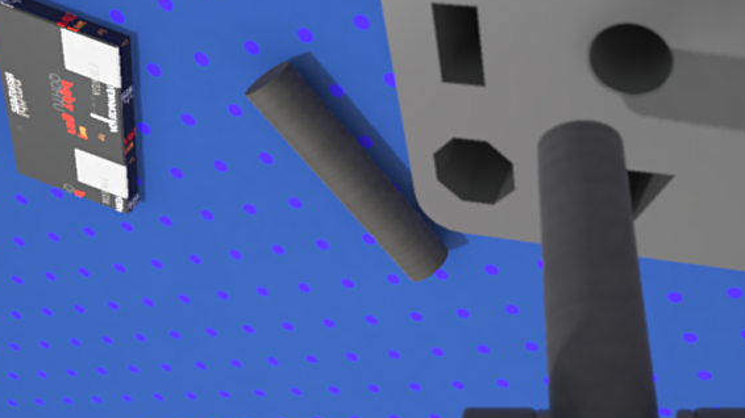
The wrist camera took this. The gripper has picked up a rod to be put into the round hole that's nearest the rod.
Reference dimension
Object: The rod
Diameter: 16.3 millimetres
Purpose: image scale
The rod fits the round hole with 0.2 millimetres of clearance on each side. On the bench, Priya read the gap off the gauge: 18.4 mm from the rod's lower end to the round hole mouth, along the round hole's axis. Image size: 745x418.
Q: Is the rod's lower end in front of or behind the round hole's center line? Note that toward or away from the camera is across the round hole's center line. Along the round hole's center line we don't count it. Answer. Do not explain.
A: behind

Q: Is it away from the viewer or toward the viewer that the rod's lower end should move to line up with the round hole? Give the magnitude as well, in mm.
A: toward, 9.7 mm

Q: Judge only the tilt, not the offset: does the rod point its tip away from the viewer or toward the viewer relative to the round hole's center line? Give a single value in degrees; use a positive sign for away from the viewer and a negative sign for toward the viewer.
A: -10.3

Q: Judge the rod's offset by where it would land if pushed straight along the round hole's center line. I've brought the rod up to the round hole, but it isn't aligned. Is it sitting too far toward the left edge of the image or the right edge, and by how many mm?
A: The left edge, 4.3 mm
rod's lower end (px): [580, 147]
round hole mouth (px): [630, 61]
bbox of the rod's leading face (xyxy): [536, 120, 622, 173]
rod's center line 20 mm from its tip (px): [588, 239]
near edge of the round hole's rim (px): [641, 26]
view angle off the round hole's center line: 33.3°
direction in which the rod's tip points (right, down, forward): [-0.06, -0.76, 0.64]
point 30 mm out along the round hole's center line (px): [602, 155]
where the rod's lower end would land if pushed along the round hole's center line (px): [597, 93]
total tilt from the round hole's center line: 20.6°
